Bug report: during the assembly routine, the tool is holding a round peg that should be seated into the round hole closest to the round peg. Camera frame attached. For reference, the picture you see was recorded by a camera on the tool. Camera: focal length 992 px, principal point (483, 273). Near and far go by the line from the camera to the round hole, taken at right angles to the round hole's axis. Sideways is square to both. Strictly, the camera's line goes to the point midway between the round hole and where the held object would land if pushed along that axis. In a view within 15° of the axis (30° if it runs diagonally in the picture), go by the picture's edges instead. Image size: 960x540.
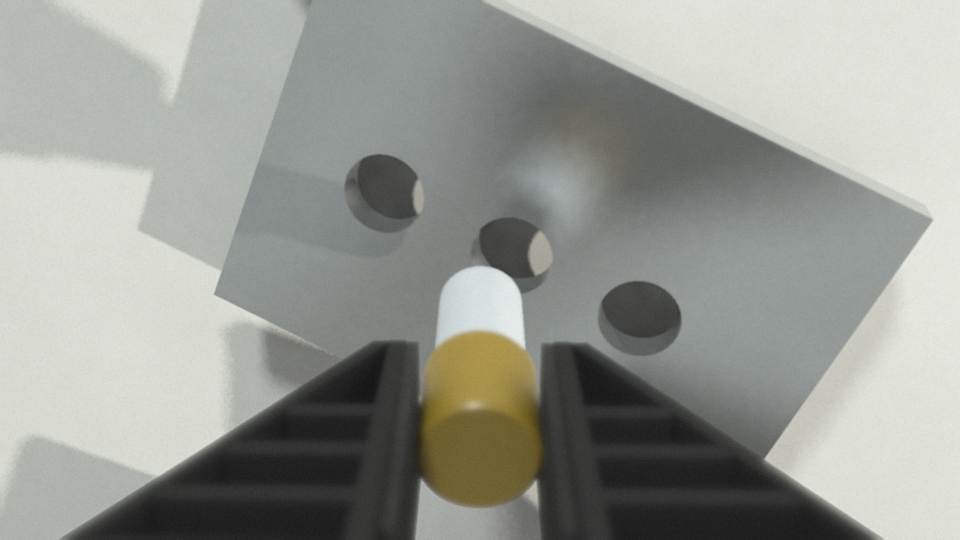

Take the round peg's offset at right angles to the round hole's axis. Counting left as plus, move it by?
-1 mm
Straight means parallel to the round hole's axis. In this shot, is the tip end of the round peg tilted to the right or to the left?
It's tilted to the left.
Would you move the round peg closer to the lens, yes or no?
Yes
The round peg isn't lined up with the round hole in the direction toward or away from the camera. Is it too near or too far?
Too far
